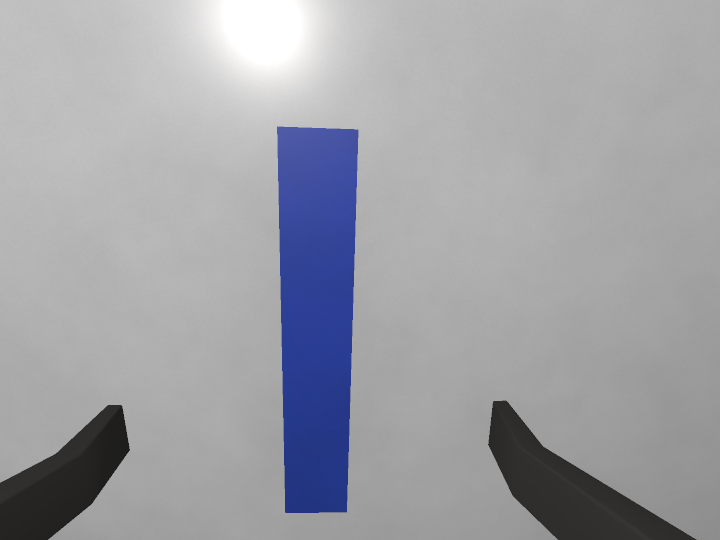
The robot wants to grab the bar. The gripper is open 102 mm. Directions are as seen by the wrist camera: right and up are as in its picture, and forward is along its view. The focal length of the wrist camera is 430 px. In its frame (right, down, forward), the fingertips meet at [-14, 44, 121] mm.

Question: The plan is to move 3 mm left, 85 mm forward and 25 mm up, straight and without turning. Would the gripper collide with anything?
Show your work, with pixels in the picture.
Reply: Path of the gripper's tip: [310, 425] to [325, 308]
Height above the table: 83 mm to -6 mm
After 84 mm, a finger hits the table at [433, 298].
Answer: Yes

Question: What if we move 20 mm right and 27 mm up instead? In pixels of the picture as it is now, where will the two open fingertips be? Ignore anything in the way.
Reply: [199, 330] and [562, 328]

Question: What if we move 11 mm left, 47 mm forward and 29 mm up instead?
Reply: [162, 308] and [425, 307]

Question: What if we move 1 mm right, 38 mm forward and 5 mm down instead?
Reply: [186, 402] and [463, 399]
